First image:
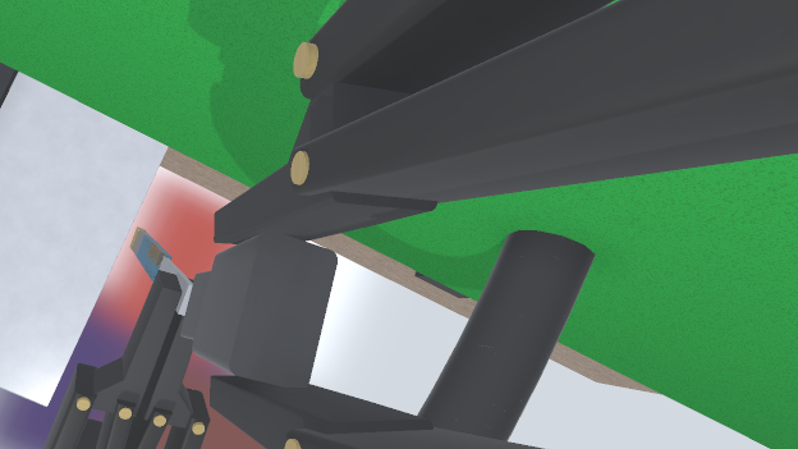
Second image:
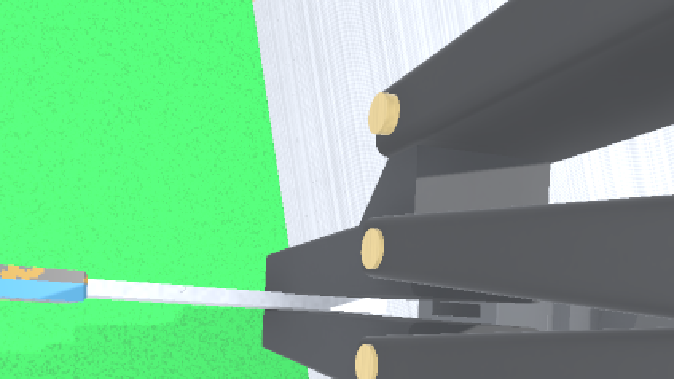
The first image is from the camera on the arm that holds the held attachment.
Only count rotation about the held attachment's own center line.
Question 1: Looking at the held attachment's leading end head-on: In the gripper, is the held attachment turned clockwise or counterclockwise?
Counterclockwise
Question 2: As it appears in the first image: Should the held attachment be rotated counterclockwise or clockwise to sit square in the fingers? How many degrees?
Counterclockwise, 13 degrees
